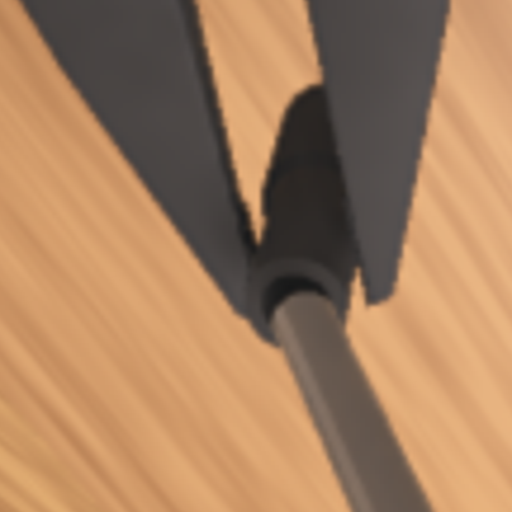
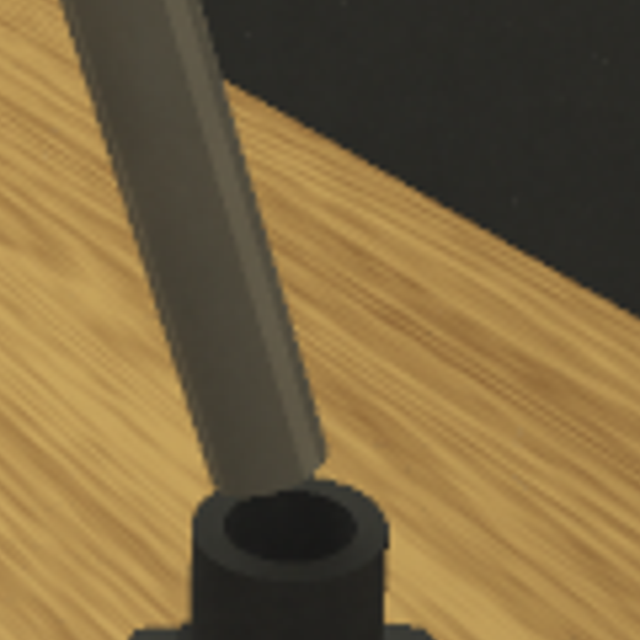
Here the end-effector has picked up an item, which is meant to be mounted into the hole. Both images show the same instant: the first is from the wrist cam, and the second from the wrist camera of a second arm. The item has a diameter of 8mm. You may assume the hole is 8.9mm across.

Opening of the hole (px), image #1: x=296, y=306
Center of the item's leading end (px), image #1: x=305, y=322
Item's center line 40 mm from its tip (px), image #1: x=380, y=486
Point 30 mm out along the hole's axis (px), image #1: x=271, y=420
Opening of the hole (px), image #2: x=290, y=525
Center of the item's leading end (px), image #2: x=269, y=464
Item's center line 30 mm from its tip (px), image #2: x=141, y=38
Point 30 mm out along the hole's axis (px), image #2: x=304, y=105
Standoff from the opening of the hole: 4.6 mm
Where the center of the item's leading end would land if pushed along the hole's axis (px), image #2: x=267, y=523
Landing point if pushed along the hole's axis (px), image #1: x=308, y=306

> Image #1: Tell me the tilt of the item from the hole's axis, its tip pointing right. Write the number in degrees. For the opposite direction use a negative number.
-16.4

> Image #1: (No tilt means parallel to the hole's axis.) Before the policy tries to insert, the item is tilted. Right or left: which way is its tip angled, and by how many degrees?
Left, 16.4 degrees

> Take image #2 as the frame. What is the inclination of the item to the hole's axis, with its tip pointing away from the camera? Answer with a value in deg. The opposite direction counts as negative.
-3.0
